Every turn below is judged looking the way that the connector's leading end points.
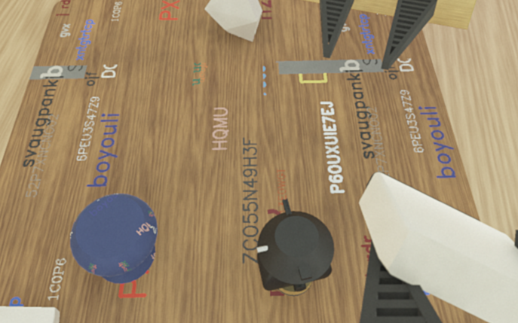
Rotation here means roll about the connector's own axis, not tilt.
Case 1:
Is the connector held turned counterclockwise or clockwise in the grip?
clockwise
